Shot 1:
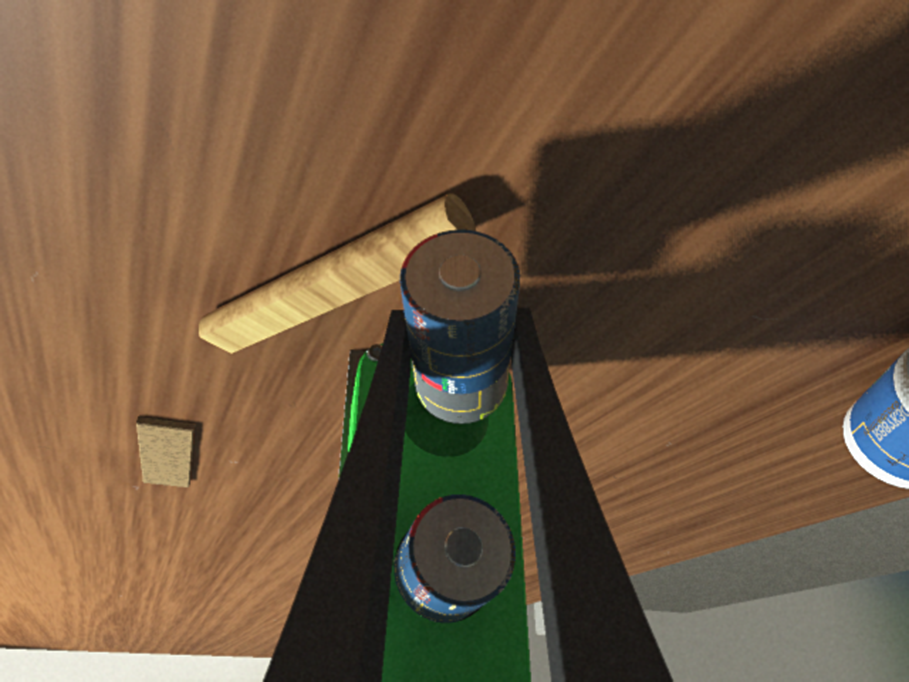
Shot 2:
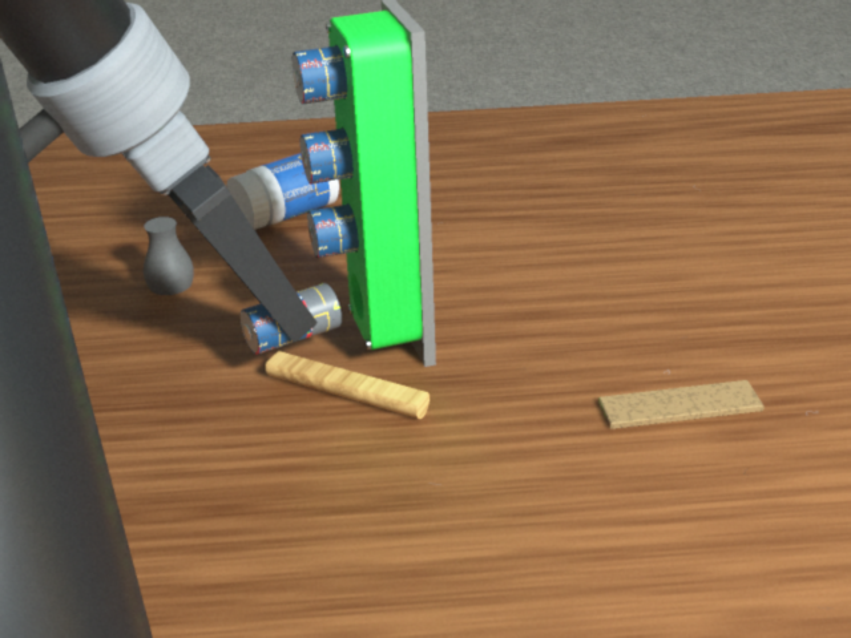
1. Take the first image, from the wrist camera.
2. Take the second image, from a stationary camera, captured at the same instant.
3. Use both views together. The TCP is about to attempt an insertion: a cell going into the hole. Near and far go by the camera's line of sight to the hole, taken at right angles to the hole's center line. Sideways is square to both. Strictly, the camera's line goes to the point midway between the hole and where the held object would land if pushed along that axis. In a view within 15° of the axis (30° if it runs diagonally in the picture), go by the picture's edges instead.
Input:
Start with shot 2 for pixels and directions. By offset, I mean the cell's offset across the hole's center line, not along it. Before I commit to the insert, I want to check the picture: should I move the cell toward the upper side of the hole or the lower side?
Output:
Move it toward the upper side in the picture.

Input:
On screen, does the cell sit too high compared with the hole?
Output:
No

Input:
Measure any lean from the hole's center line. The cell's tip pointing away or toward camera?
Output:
away

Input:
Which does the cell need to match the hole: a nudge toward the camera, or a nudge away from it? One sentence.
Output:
It needs a nudge toward the camera.

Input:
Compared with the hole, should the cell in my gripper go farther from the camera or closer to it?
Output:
It should go closer to the camera.

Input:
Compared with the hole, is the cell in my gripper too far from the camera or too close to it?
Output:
It's too far from the camera.

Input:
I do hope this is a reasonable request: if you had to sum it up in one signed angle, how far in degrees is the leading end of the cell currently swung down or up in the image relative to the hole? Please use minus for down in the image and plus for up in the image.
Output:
+7°

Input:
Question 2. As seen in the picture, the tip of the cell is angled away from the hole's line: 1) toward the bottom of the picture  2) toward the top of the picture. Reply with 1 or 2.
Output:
2
